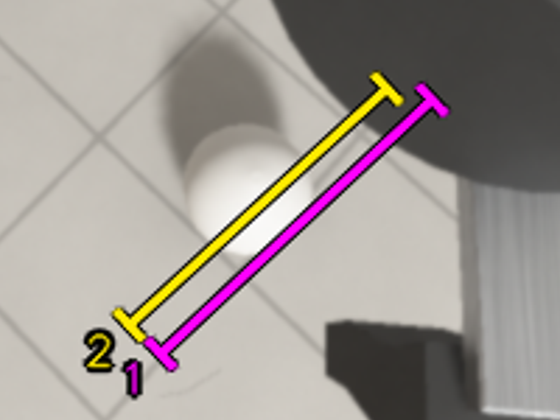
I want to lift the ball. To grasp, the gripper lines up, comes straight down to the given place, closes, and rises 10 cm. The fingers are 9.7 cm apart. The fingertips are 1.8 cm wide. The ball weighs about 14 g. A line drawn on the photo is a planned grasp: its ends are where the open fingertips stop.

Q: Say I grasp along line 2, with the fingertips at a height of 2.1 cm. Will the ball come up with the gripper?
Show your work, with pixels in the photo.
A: Open fingertips: (129, 325) and (386, 88)
Way in: clear.
The fingers overlap it by 1.4 cm from their tips.
Width at the pads: 3.3 cm
Once gripped, the pads press on it about 10° from head-on.
Weight: about 14 g
Center of mass: (246, 188), 0.6 cm horizontally from the middle of where it's gripped
The pads can hold that.
Answer: Yes.
